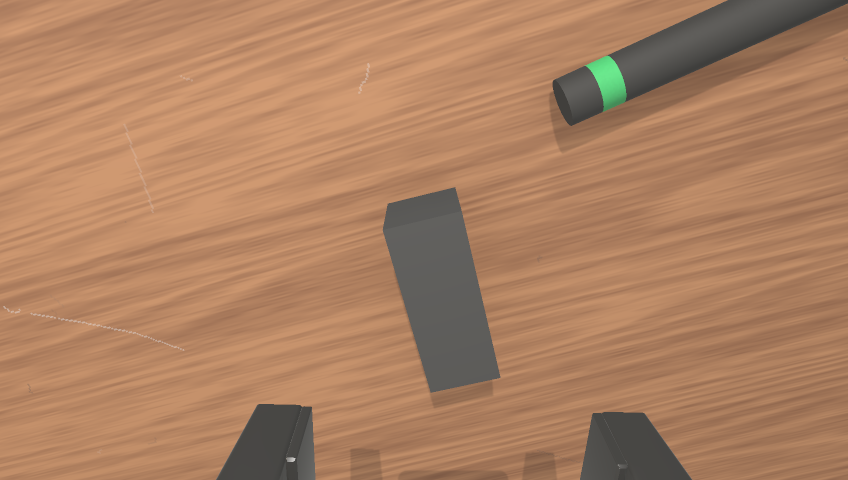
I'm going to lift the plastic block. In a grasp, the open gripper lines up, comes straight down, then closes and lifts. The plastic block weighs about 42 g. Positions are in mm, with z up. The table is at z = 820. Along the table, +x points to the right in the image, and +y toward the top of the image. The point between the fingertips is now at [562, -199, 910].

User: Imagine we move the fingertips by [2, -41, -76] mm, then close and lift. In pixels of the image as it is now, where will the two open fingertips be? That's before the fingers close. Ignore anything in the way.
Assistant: [365, 387] and [518, 390]

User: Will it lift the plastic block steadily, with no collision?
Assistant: No.
